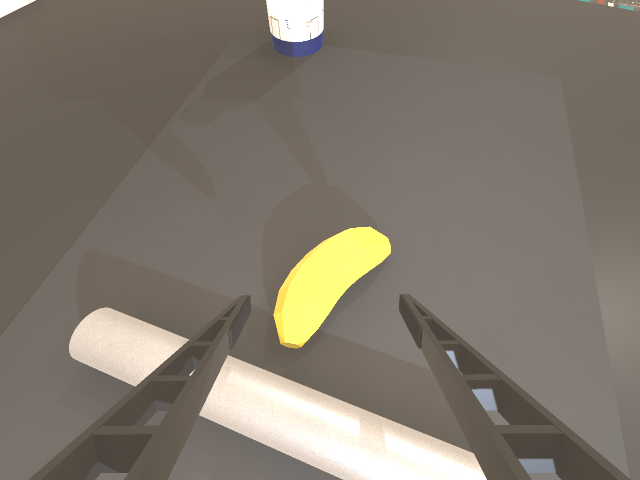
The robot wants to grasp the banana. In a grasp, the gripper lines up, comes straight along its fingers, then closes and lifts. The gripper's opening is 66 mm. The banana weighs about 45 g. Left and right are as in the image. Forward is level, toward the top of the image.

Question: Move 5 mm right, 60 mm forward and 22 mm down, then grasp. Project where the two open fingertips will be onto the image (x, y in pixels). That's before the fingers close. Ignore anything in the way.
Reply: (276, 222) and (387, 220)

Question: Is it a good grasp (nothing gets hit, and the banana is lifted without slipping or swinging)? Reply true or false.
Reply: false
